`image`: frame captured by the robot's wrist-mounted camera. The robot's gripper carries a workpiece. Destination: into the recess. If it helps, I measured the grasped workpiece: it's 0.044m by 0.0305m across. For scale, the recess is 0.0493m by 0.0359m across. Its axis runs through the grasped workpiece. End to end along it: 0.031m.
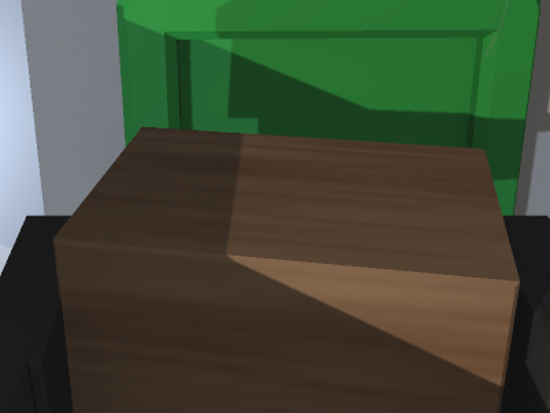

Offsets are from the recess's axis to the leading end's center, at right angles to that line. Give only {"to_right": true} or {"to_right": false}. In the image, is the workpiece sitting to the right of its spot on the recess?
{"to_right": false}
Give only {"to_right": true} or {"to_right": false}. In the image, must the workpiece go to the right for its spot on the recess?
{"to_right": true}
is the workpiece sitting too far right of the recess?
no
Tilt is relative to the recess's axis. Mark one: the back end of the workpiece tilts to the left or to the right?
left
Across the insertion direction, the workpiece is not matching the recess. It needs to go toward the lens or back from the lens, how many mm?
Toward the lens, 1.5 mm.
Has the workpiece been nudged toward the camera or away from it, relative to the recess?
Away from it
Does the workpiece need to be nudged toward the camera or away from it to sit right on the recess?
Toward it
